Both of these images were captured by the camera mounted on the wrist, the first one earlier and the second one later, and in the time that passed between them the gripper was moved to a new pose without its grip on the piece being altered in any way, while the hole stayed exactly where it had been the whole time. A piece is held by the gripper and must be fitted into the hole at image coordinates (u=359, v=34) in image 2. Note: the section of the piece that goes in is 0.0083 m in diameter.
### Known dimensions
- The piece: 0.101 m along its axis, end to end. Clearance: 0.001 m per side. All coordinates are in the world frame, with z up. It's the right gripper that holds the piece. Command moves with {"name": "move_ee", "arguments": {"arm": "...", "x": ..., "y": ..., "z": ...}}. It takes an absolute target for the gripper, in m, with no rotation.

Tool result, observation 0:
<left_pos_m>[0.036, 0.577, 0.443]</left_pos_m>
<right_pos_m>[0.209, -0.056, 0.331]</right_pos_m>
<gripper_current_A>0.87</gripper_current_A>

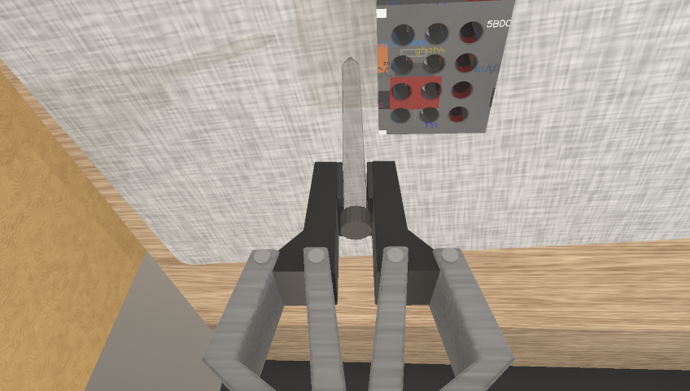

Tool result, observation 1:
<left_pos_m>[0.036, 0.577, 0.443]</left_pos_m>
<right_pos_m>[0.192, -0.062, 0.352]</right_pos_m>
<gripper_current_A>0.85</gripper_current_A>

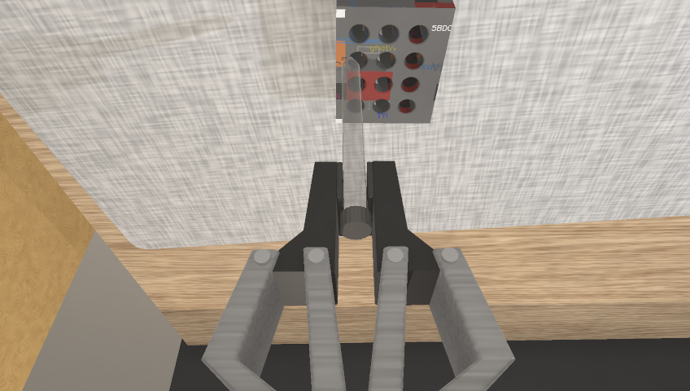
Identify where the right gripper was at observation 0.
[0.209, -0.056, 0.331]
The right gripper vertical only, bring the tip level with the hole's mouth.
{"name": "move_ee", "arguments": {"arm": "right", "x": 0.192, "y": -0.062, "z": 0.330}}
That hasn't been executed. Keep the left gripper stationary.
{"name": "move_ee", "arguments": {"arm": "left", "x": 0.036, "y": 0.577, "z": 0.443}}
